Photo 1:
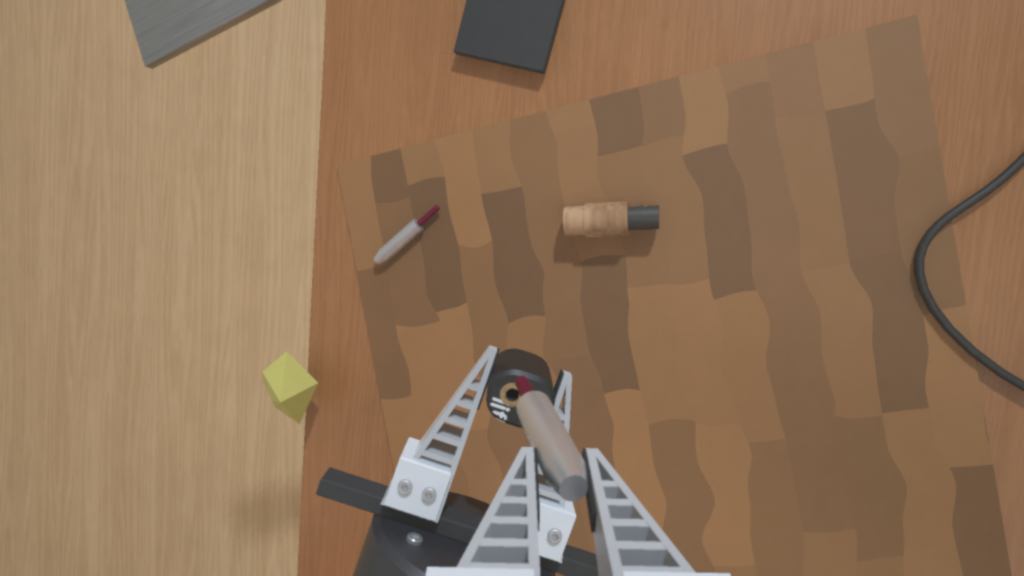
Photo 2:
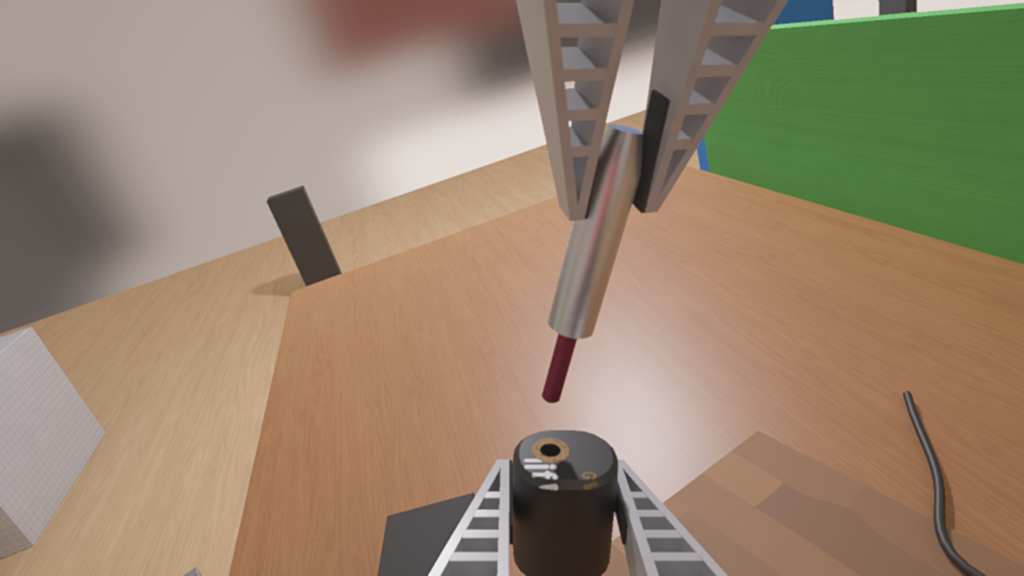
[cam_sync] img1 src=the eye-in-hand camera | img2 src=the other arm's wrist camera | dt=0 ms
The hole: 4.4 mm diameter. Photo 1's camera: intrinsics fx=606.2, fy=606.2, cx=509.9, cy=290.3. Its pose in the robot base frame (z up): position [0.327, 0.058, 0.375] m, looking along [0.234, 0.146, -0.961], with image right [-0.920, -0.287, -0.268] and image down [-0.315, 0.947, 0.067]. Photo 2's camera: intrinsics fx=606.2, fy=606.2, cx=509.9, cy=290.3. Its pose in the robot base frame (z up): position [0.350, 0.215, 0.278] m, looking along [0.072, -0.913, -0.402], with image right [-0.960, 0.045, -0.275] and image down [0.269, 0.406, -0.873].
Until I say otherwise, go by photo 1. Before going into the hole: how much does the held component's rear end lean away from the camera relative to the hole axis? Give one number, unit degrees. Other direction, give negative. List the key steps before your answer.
Tip at [521, 381]
50 mm back along its center line: [564, 470]
If it were straight, that would be at [523, 453]
The difference has a component of 18.8 px further from the camera
At about 4.38 px/mm, that's 18.8 / 4.38 = 4.3 mm
Its rear end leans asin(4.3 / 50) = 5° that way, so its tip points nearer to the camera
Answer: 5
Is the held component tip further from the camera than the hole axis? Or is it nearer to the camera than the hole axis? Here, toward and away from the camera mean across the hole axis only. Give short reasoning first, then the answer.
Photo 1: tip at [521, 381], hole at [512, 394]
Photo 2: tip at [550, 399], hole at [550, 450]
Let g be the gap along the axis, d the offset away from photo 1's camera, and s the offset to the right in photo 1
s ≈ 2.6 mm
In photo 1 it looks -4.0 mm out along the axis: 0.33 g + 0.94 d - 0.02 s = -4.0
In photo 2 it looks 10.3 mm out along the axis: 0.77 g - 0.58 d + 0.26 s = 10.3
Solving: g = 7.4 mm, d = -6.8 mm
Answer: nearer
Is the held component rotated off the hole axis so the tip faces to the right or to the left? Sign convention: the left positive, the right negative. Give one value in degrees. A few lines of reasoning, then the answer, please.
Tip at [521, 381]
50 mm back along its center line: [564, 470]
If it were straight, that would be at [523, 453]
The difference has a component of 41.4 px to the right
At about 4.65 px/mm, that's 41.4 / 4.65 = 8.9 mm
Its rear end leans asin(8.9 / 50) = 10° that way, so its tip points to the left
Answer: 10
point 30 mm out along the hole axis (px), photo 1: [511, 433]
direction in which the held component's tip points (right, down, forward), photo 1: [-0.17, -0.24, 0.96]
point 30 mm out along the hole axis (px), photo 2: [554, 320]
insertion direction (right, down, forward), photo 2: [0.00, 0.91, 0.42]
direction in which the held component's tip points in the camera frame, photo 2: [-0.20, 0.88, 0.43]
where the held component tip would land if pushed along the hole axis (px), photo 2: [549, 428]
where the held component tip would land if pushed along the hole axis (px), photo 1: [520, 373]
